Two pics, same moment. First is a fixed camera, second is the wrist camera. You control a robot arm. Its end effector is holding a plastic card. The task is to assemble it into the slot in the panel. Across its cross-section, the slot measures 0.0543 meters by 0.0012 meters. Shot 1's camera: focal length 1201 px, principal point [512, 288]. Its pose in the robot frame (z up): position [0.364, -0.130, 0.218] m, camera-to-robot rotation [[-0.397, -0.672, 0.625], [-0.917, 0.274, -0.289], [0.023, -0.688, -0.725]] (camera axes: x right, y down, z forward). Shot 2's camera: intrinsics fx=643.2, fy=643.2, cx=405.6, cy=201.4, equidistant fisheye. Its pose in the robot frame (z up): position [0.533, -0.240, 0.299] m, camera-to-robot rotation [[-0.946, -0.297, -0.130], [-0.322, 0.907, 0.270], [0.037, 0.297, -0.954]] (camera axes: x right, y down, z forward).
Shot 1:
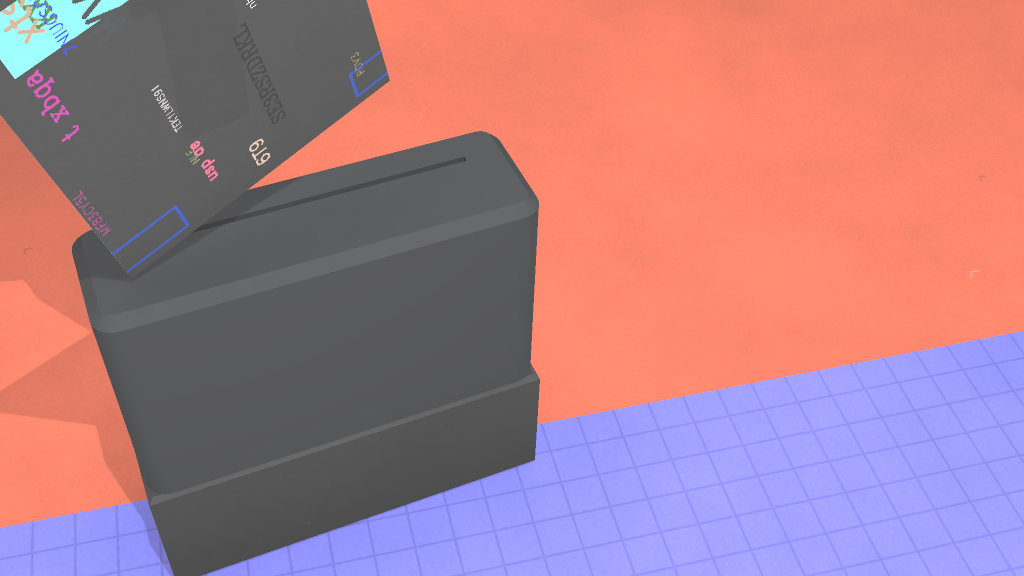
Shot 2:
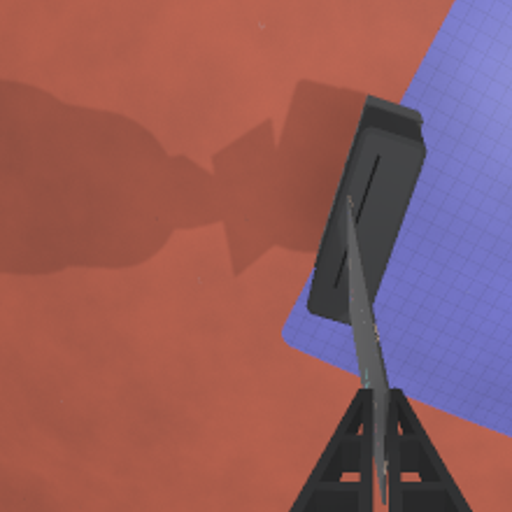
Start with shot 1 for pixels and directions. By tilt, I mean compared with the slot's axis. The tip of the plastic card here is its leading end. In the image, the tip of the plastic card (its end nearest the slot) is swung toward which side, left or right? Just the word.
right
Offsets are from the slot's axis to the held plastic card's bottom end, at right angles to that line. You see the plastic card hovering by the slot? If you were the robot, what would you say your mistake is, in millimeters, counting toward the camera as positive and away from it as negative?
+2.4 mm
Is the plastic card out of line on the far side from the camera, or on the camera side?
On the camera side, 2.4 mm.
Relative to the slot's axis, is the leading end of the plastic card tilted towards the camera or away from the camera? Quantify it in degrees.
15° away
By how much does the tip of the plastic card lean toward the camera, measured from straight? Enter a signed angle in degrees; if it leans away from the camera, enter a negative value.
-15°
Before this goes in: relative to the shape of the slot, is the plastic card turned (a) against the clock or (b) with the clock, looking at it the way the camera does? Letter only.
a
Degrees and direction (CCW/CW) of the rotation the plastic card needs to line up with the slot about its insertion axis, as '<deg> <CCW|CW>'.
18 CW
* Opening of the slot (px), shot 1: [319, 196]
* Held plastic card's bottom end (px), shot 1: [264, 175]
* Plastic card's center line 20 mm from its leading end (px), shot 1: [228, 104]
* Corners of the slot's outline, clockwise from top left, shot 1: [168, 233], [458, 158], [461, 162], [170, 238]
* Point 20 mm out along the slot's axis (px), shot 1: [308, 104]
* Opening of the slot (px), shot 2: [355, 224]
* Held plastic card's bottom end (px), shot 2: [349, 255]
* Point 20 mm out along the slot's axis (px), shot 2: [353, 243]
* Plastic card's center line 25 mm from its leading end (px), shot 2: [357, 301]
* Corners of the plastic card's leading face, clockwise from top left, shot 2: [347, 194], [350, 194], [351, 308], [349, 308]
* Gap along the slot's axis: 8.5 mm
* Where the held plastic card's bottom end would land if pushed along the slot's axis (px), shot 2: [350, 246]
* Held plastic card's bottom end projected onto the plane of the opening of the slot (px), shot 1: [270, 212]
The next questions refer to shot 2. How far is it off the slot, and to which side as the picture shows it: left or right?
1.0 mm to the left
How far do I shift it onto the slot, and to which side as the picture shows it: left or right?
1.0 mm to the right
